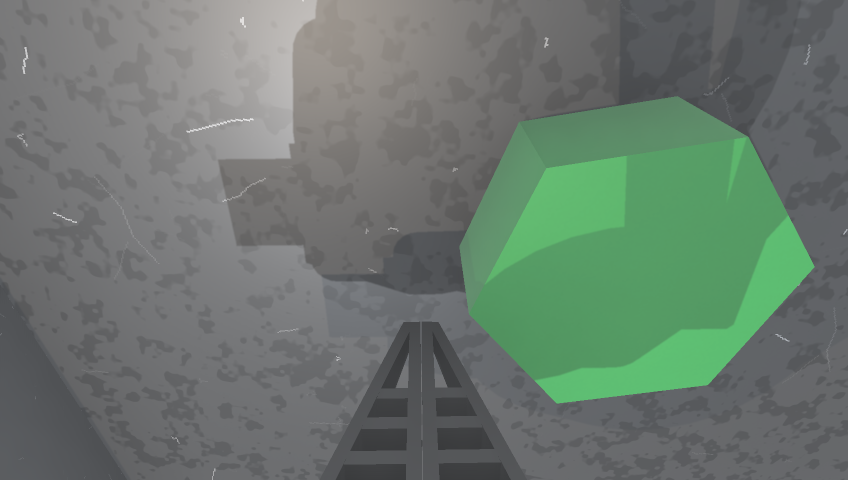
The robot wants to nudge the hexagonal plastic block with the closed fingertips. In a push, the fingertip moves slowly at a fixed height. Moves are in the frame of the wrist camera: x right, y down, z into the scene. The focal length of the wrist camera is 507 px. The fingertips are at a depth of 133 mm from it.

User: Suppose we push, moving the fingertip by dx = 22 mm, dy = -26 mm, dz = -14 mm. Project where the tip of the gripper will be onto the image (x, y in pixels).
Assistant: (516, 230)

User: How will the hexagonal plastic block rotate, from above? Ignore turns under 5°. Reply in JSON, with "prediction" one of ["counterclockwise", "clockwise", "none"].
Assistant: {"prediction": "clockwise"}
